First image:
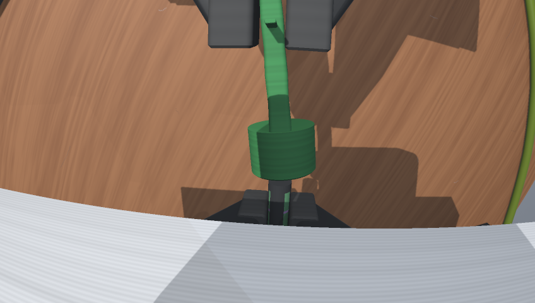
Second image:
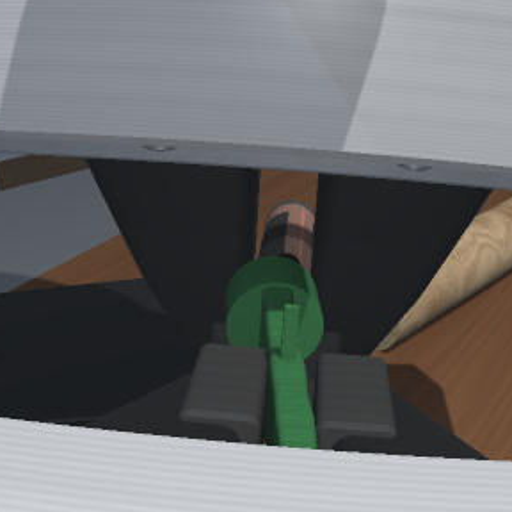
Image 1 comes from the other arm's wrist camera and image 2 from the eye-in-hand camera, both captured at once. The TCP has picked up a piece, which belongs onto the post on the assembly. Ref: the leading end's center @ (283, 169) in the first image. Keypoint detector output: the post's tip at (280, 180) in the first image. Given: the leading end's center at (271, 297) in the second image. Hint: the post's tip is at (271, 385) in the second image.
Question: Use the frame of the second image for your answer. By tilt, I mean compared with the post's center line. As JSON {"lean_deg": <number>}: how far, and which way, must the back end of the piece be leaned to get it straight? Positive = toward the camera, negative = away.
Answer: {"lean_deg": 4}
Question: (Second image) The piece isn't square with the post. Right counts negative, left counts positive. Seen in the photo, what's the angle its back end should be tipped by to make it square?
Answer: 7°
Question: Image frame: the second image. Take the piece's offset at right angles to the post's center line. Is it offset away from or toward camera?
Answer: Toward
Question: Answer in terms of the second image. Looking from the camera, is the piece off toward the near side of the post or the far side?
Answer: Near side
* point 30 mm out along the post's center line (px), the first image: (285, 65)
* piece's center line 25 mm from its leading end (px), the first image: (274, 33)
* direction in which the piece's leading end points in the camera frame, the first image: [0.08, 0.95, 0.29]
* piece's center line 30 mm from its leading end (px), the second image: (286, 424)
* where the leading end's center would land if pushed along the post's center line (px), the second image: (276, 267)
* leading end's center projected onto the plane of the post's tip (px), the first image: (280, 223)
